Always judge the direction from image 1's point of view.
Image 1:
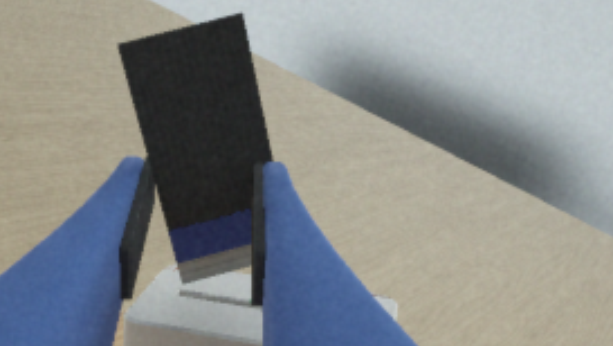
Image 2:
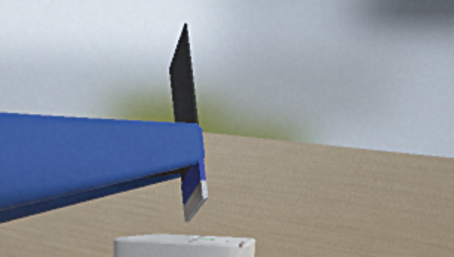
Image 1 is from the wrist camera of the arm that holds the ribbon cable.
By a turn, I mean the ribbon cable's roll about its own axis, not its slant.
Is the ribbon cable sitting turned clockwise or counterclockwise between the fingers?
counterclockwise
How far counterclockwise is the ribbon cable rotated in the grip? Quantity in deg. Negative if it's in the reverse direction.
+11
